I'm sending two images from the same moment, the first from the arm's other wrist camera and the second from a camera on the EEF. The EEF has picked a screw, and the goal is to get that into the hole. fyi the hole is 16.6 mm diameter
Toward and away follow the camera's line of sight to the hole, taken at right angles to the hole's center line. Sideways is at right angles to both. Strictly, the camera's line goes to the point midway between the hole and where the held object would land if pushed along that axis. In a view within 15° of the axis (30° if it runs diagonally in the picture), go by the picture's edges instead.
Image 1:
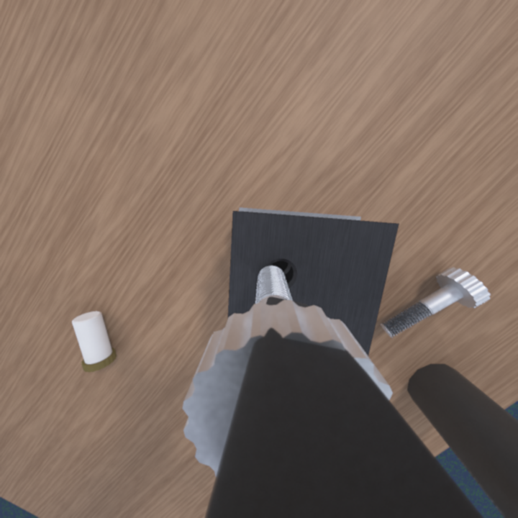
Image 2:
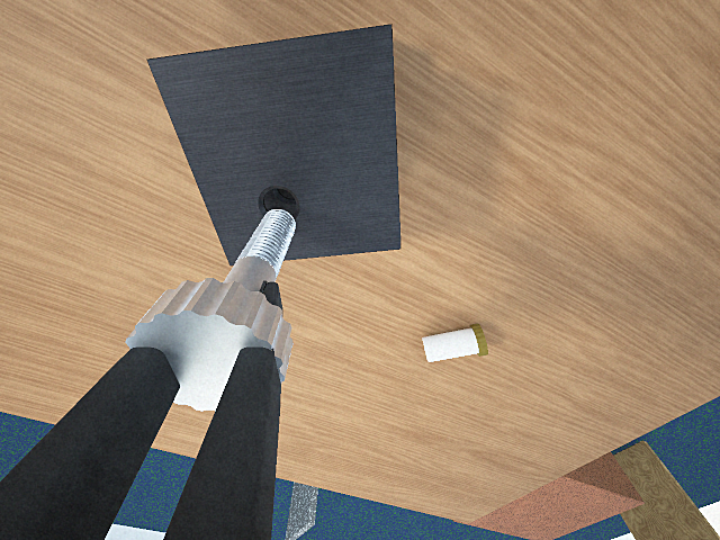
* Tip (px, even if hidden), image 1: [271, 278]
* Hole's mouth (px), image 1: [280, 274]
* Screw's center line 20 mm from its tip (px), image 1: [272, 290]
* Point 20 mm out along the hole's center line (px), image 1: [283, 285]
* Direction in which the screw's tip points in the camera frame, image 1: [0.04, -0.23, 0.97]
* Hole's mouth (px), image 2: [279, 205]
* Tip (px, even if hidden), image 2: [280, 223]
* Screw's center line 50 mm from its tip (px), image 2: [249, 284]
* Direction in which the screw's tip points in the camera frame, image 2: [0.00, -0.54, 0.84]
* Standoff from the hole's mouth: 7.3 mm
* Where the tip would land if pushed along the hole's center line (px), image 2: [283, 217]
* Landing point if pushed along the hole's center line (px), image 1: [270, 274]

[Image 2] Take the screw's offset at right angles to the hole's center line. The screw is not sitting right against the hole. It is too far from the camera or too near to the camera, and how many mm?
Too far from the camera, by 4.5 mm.

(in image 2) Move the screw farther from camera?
No

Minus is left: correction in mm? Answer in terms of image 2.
-4.3 mm

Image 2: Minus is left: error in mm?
4.3 mm
